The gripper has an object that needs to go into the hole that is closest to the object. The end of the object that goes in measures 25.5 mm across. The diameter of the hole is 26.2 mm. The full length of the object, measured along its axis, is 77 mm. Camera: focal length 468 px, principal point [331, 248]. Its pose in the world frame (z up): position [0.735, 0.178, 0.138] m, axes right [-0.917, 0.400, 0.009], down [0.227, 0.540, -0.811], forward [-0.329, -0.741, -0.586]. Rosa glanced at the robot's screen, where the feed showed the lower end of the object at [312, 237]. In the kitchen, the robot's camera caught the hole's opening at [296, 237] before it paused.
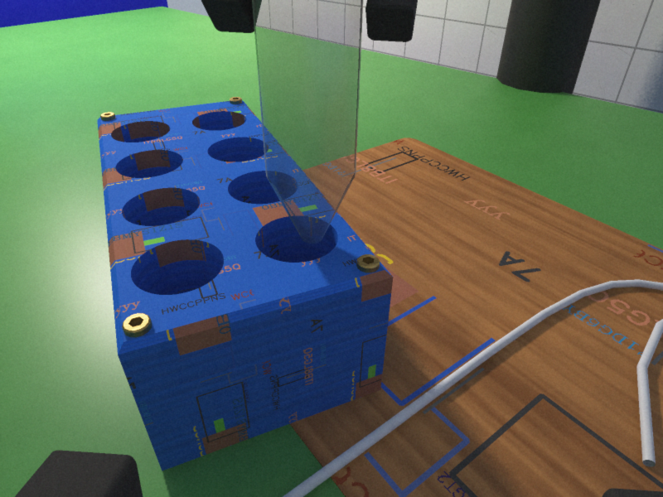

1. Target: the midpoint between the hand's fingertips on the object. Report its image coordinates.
[306, 21]
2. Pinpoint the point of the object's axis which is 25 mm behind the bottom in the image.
[310, 164]
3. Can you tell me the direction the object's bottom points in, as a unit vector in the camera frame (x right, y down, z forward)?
[-0.01, 0.81, 0.59]
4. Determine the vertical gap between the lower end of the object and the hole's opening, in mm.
1
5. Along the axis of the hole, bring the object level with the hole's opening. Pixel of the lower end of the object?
[312, 241]
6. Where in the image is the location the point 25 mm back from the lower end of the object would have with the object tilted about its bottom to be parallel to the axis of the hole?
[310, 164]
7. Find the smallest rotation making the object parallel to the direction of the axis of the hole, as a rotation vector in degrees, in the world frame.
[0, 0, 0]
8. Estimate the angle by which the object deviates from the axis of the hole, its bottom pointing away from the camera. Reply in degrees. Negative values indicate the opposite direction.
0
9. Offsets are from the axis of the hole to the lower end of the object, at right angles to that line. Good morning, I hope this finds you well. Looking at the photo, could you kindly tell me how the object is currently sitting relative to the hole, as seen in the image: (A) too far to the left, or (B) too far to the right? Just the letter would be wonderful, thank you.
B
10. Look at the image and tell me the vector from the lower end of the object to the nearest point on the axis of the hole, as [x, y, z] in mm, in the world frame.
[3.7, -3.9, 0.0]
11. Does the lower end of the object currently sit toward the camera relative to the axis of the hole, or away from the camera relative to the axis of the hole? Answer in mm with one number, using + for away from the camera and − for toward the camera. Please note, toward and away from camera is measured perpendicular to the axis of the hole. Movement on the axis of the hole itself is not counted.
-2
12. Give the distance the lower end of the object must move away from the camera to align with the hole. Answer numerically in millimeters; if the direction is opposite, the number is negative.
2
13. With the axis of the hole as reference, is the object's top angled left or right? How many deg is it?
0°
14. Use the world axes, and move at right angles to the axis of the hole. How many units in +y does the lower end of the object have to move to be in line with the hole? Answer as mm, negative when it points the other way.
-4
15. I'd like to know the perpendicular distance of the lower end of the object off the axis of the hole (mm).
5
